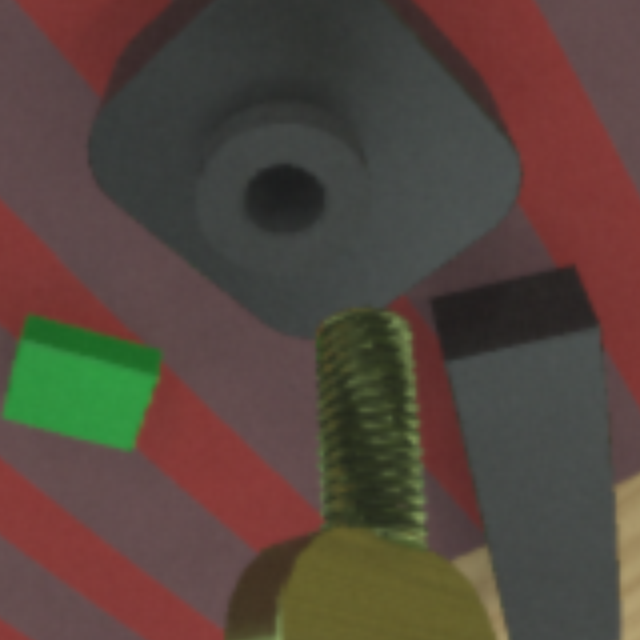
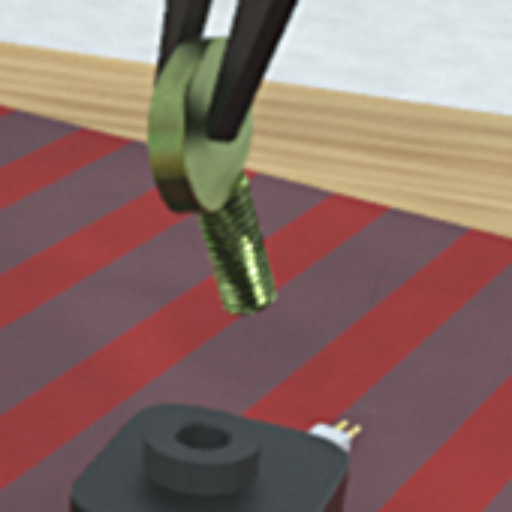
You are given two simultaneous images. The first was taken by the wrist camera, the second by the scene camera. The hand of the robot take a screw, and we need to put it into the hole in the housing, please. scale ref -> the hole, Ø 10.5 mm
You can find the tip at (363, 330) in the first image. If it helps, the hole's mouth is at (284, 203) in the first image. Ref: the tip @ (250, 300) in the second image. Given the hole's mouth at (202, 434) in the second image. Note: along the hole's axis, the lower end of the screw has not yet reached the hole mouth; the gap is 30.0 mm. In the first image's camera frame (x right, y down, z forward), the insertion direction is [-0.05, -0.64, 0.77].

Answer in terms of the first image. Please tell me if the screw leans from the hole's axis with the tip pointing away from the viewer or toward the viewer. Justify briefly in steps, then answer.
If it were straight, the screw would be seen about 39° from end-on
It's seen about 60° from end-on
Its rear end leans 60 - 39 = 21° away from the viewer, so its tip points toward the viewer
=> toward
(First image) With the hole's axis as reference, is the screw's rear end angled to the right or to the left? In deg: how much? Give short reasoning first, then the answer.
Tip at (363, 330)
30 mm back along its center line: (378, 621)
If it were straight, that would be at (391, 565)
The difference has a component of 12.1 px to the left
At about 11.89 px/mm, that's 12.1 / 11.89 = 1.0 mm
Its rear end leans asin(1.0 / 30) = 2° that way, so its tip points to the right
=> left, 2°
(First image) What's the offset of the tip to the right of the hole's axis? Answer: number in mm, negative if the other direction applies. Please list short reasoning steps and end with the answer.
Tip at (363, 330), hole at (284, 203)
Gap along the axis ≈ 30.0 mm
Pushed straight in, it lands at (344, 184)
Its miss has a component of 61.8 px to the right
Scale that way ≈ 7.85 px/mm
Offset = 61.8 / 7.85 = 7.9 mm
=> 7.9
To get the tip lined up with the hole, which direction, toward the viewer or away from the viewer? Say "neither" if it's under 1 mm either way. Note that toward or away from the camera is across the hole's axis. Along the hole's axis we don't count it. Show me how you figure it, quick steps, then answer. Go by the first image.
The first image: tip at (363, 330), hole at (284, 203)
The second image: tip at (250, 300), hole at (202, 434)
Let g be the gap along the axis, d the offset away from the first image's camera, and s the offset to the right in the first image
s ≈ 7.9 mm
In the first image it looks 13.1 mm out along the axis: 0.51 g + 0.86 d - 0.05 s = 13.1
In the second image it looks 24.2 mm out along the axis: 0.89 g - 0.26 d - 0.38 s = 24.2
Solving: g = 30.0 mm, d = -2.1 mm
=> away
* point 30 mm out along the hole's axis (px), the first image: (287, 352)
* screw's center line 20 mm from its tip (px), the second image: (223, 200)
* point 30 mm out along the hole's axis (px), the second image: (216, 285)
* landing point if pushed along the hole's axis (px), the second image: (234, 451)
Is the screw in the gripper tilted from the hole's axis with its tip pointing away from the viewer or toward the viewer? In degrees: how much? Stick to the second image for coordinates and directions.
away, 11°
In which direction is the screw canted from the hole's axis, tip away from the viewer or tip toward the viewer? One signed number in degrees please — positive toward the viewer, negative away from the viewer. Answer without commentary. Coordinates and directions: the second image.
-11
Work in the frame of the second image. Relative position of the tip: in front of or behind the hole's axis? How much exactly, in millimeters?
in front, 5.3 mm
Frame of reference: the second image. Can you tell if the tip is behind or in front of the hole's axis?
in front
